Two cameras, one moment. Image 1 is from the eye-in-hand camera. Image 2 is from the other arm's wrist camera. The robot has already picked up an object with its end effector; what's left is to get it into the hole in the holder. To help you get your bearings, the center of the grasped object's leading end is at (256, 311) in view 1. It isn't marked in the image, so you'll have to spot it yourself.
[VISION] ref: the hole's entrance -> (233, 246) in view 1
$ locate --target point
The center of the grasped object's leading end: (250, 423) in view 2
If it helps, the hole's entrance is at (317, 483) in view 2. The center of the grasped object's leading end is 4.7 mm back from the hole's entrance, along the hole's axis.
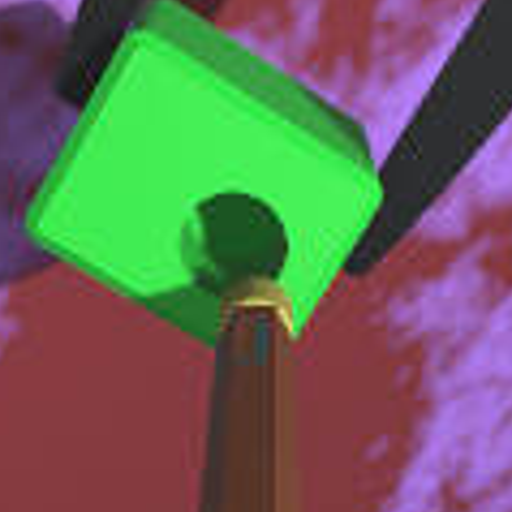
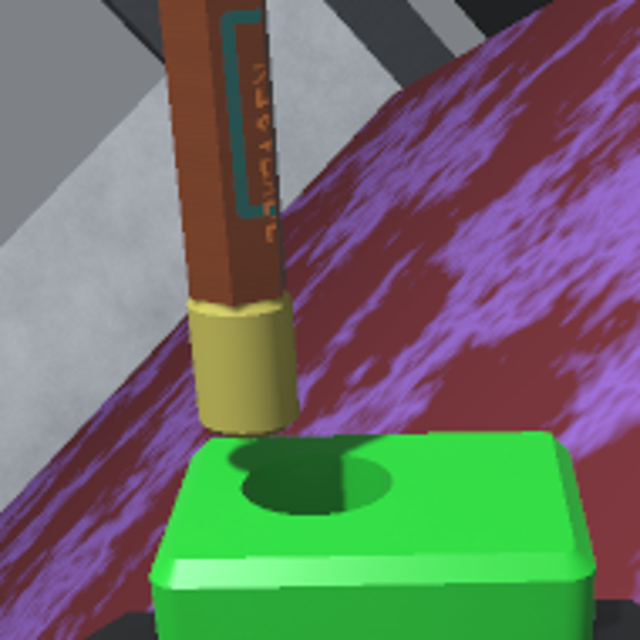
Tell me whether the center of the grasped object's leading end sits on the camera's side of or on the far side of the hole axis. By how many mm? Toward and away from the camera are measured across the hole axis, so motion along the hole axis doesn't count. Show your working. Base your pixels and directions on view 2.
View 2: leading end at (250, 423), hole at (317, 483)
View 1: leading end at (256, 311), hole at (233, 246)
Let g be the gap along the axis, d the offset away from view 2's camera, and s the offset to the right in view 2
s ≈ -6.6 mm
In view 2 it looks 6.8 mm out along the axis: 0.91 g + 0.4 d + 0.01 s = 6.8
In view 1 it looks 8.9 mm out along the axis: 0.22 g + 0.92 d - 0.32 s = 8.9
Solving: g = 4.8 mm, d = 6.2 mm
Answer: far side, 6.2 mm

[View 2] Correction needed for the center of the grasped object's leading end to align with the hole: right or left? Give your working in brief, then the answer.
Leading end at (250, 423), hole at (317, 483)
Gap along the axis ≈ 4.7 mm
Pushed straight in, it lands at (254, 464)
Its miss has a component of 61.6 px left
Scale that way ≈ 9.37 px/mm
Offset = 61.6 / 9.37 = 6.6 mm
Answer: right

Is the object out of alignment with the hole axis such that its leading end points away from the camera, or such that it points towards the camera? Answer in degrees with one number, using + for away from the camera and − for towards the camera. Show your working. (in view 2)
Leading end at (250, 423)
30 mm back along its center line: (225, 134)
If it were straight, that would be at (225, 134)
The difference has a component of 0.0 px away from the camera
At about 1.97 px/mm, that's 0.0 / 1.97 = 0.0 mm
Its tail end leans asin(0.0 / 30) = 0° that way
Answer: 0
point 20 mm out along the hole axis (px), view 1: (230, 279)
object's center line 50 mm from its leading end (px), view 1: (252, 417)
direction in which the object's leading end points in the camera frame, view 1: [-0.04, -0.44, 0.90]
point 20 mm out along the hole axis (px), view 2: (305, 298)
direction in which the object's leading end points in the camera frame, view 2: [0.01, 0.87, 0.49]
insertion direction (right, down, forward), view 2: [0.01, 0.87, 0.49]
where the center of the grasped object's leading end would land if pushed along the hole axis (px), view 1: (256, 303)
